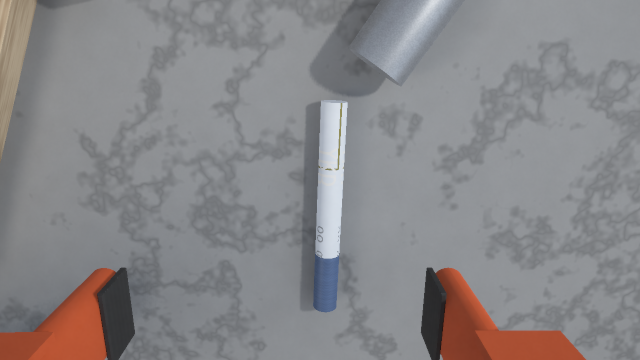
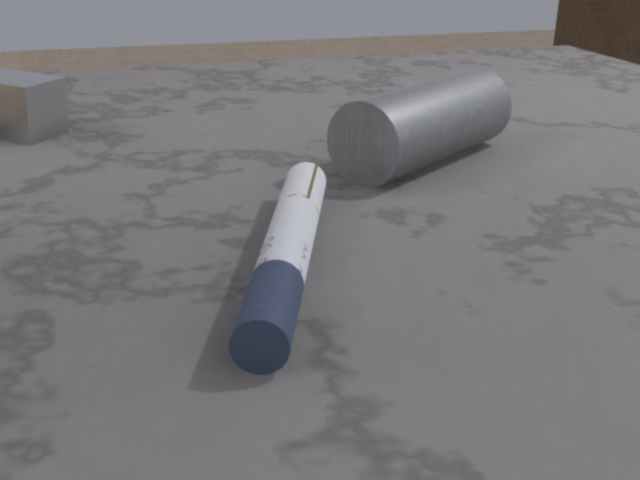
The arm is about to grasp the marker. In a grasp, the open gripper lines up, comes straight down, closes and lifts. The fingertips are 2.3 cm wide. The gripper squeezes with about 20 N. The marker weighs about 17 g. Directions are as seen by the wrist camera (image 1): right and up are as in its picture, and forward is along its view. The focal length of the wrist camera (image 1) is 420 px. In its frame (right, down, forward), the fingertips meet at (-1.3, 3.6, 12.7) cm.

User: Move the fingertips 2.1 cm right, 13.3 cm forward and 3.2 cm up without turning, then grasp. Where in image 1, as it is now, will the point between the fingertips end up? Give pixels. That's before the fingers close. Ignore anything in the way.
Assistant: (333, 186)

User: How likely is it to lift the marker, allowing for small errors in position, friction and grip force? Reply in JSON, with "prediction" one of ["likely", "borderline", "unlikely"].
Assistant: {"prediction": "unlikely"}
